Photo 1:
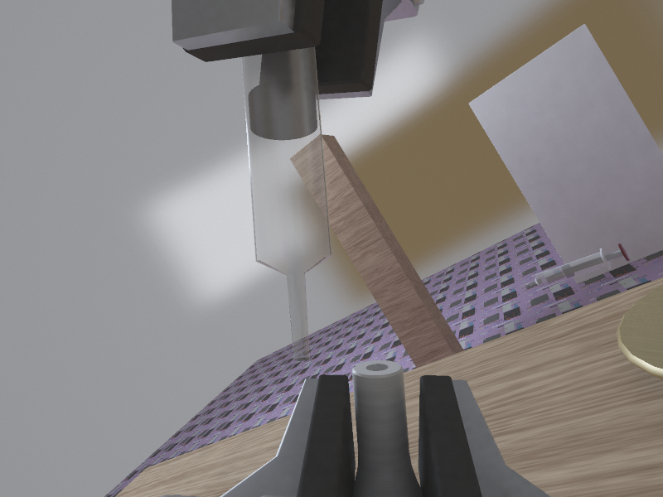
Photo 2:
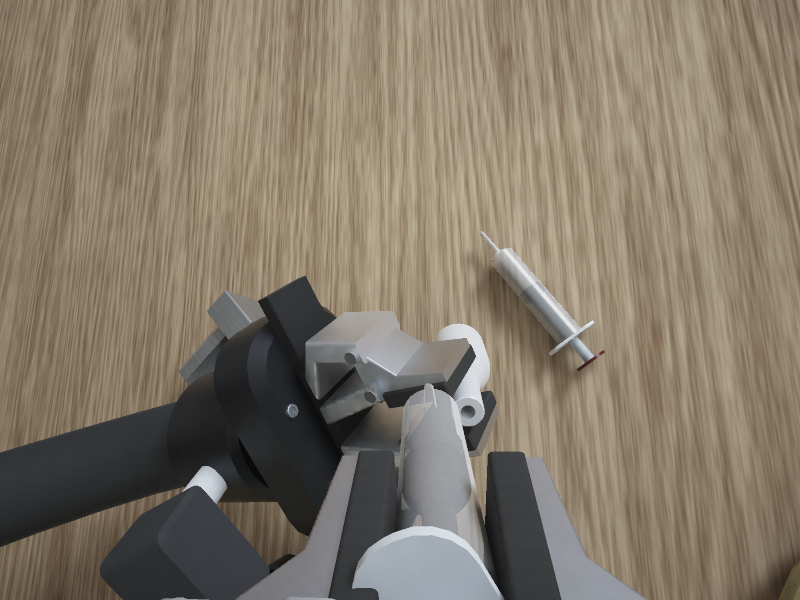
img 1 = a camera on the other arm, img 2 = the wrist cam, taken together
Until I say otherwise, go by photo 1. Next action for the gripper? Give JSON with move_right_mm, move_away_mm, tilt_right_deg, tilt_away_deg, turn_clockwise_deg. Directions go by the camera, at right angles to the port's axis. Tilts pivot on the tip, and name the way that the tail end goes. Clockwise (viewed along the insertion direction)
{"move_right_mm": 14.4, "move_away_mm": 5.4, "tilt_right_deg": 0, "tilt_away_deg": -3, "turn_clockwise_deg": 0}
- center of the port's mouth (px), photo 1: (377,367)
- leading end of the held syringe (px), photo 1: (301,359)
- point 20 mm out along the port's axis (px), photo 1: (369,268)
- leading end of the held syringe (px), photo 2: (428,387)
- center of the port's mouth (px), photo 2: (468,412)
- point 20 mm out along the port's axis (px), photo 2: (473,446)
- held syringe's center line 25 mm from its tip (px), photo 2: (431,426)
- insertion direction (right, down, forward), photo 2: [0.07, -0.22, 0.97]
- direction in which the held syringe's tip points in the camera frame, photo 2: [0.03, -0.18, 0.98]
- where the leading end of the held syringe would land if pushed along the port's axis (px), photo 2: (428,382)
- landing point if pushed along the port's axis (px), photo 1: (303,382)
